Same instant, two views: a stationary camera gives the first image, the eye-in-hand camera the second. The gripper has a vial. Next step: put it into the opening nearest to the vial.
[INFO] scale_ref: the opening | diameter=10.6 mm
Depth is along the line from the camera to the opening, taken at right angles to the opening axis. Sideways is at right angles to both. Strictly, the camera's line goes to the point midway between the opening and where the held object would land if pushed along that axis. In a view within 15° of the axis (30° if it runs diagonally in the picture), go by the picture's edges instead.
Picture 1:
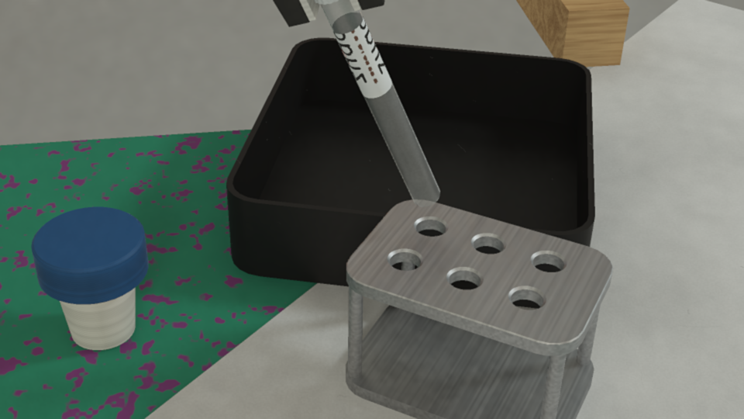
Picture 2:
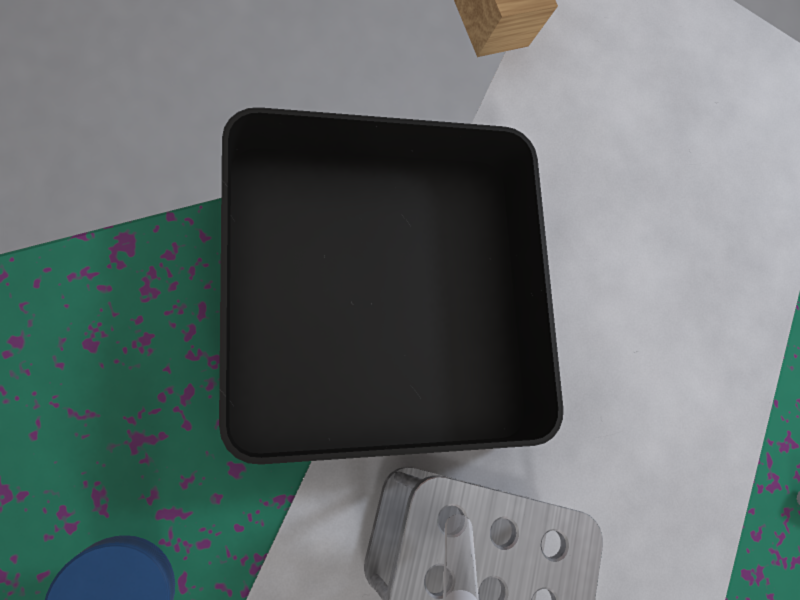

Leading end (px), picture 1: (427, 197)
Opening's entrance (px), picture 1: (431, 226)
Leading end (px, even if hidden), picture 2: (458, 526)
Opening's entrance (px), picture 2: (452, 520)
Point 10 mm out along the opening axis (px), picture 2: (461, 524)
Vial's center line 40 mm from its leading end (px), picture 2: (460, 585)
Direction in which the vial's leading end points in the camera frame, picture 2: [0.09, -0.04, 1.00]
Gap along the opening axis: 12.2 mm
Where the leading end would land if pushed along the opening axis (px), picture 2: (447, 521)
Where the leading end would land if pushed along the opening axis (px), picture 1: (425, 225)
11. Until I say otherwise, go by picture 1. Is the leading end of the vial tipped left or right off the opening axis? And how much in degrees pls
Right, 20.2°
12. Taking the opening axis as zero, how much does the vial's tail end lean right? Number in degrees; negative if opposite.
-20.2
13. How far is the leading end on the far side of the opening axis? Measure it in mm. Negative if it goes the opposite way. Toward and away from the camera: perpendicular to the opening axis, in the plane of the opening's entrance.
0.1
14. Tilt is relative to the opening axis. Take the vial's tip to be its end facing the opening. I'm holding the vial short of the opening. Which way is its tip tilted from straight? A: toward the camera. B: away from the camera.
B
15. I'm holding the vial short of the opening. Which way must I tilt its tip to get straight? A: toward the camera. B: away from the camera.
A
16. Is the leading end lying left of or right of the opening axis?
Left
